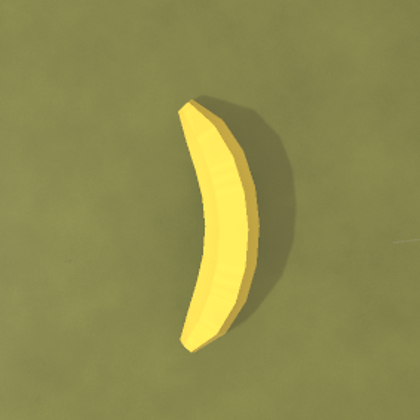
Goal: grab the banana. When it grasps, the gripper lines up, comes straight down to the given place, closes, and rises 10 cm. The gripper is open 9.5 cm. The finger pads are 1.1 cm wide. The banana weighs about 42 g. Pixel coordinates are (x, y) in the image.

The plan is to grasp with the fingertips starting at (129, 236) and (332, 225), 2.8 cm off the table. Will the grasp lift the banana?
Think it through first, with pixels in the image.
Way in: clear.
Between the pads: nothing. They close 0.5 cm short of it.
Answer: No.
